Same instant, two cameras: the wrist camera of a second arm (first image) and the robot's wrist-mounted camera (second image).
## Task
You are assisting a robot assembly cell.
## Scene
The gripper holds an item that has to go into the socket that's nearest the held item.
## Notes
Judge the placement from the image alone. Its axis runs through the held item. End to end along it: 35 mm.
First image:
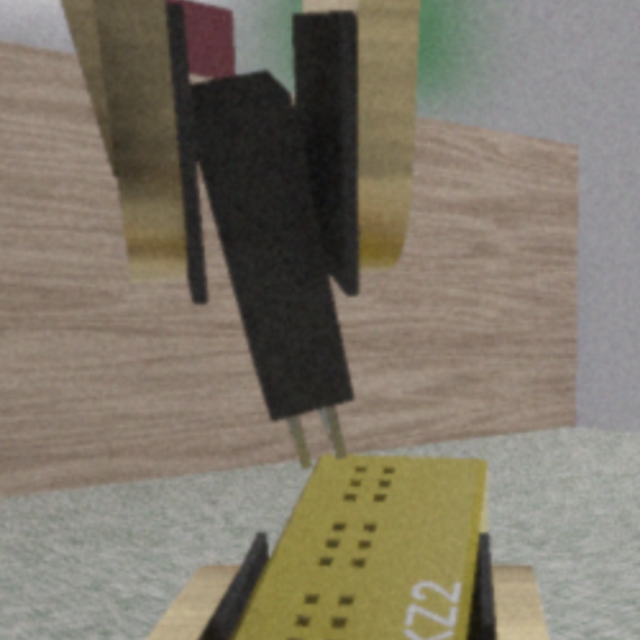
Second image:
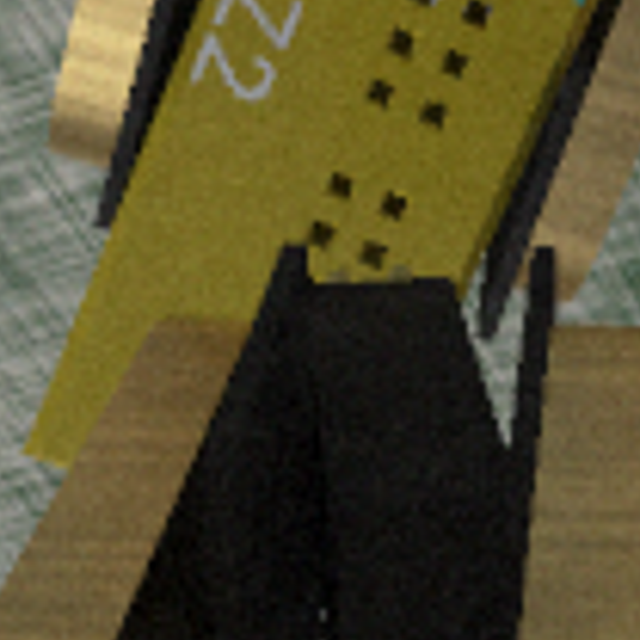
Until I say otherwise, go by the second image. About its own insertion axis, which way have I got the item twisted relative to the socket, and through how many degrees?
Counterclockwise, through 23 degrees.
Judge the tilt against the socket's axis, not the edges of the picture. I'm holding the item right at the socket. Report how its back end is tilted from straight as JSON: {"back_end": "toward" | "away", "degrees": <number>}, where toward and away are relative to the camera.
{"back_end": "toward", "degrees": 5}
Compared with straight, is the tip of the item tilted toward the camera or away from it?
The tip is tilted 5° away from the camera.
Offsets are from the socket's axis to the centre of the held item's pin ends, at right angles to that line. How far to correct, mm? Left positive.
2 mm
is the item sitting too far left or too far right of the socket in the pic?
too far right
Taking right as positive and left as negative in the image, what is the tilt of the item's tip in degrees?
-7°
